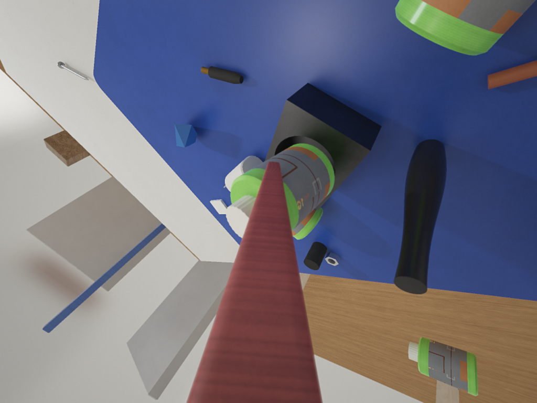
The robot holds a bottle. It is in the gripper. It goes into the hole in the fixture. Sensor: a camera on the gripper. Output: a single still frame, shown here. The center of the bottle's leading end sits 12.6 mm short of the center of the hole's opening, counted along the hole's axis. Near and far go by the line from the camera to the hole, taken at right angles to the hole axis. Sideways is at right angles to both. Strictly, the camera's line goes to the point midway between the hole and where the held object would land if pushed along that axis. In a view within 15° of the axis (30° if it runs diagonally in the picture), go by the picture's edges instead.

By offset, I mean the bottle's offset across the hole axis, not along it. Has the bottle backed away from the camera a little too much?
No
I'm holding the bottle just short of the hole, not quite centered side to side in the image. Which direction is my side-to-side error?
Rightward.
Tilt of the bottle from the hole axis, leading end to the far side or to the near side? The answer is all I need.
far side
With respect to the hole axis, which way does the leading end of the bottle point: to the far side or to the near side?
far side
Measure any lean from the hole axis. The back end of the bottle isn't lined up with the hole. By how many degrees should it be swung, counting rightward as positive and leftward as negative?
+11.1°
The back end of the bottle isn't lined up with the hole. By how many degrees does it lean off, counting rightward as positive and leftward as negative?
-11.1°
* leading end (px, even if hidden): (307, 172)
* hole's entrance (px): (302, 166)
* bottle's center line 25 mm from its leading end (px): (287, 187)
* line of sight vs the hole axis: 41.8 deg
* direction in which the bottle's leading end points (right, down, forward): [0.63, -0.48, 0.61]
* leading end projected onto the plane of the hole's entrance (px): (313, 162)
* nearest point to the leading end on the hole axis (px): (296, 175)
